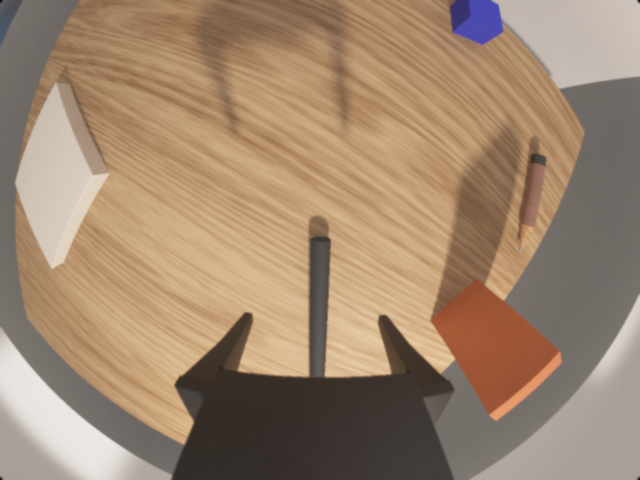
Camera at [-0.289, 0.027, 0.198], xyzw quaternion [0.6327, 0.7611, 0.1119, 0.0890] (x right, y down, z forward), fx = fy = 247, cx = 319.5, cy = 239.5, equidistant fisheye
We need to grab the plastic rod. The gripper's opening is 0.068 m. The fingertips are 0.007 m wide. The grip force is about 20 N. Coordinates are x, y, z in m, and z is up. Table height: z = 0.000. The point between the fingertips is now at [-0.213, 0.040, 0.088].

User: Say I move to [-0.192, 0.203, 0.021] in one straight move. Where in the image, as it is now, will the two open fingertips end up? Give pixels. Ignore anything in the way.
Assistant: [446, 314] and [498, 308]

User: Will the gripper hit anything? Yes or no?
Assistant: Yes
